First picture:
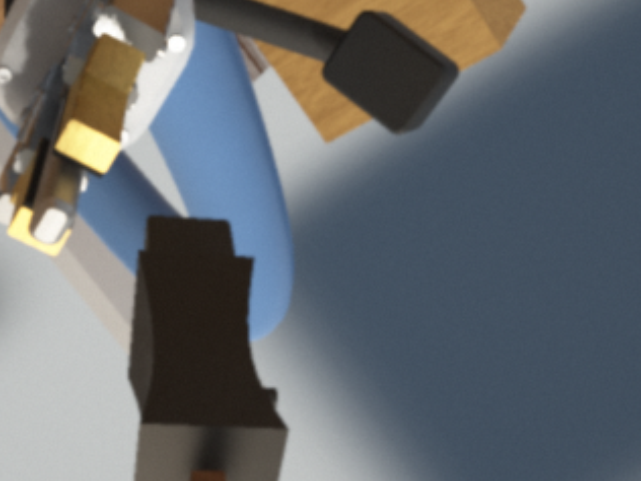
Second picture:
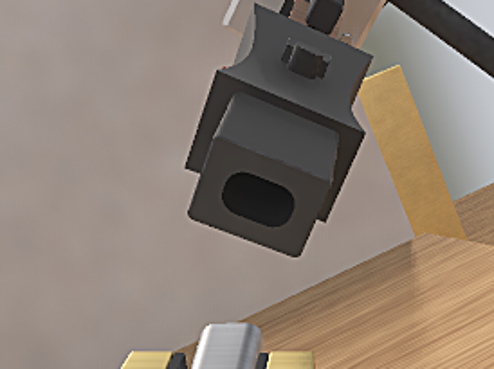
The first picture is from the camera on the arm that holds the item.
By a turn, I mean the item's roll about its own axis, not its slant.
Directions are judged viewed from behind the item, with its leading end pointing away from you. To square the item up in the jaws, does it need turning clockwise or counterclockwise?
counterclockwise
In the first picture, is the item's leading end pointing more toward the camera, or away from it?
away
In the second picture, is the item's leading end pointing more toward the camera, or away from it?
toward
